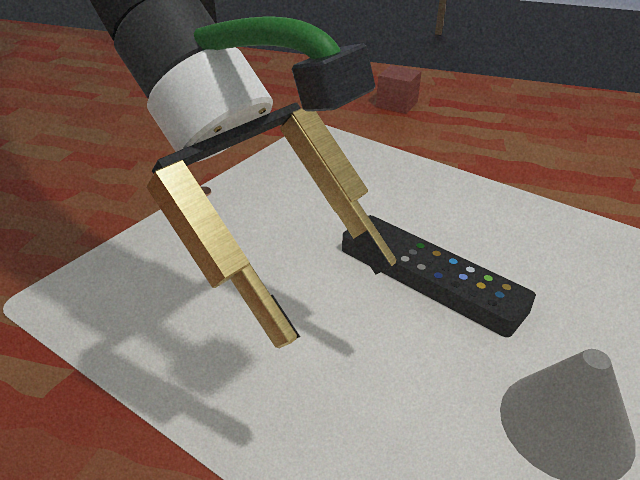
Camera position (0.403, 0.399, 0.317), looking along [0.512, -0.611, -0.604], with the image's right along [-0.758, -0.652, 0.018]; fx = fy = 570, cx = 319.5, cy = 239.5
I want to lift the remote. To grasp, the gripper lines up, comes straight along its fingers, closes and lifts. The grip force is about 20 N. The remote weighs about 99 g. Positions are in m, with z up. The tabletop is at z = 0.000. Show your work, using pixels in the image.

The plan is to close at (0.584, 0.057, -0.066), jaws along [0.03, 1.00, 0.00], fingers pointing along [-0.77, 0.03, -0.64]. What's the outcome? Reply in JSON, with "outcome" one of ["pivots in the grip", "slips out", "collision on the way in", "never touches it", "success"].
Open fingertips: (377, 348) and (429, 302)
Their height above the table: -0.066 m
Way in: a finger hits the table at (303, 247).
Answer: {"outcome": "collision on the way in"}
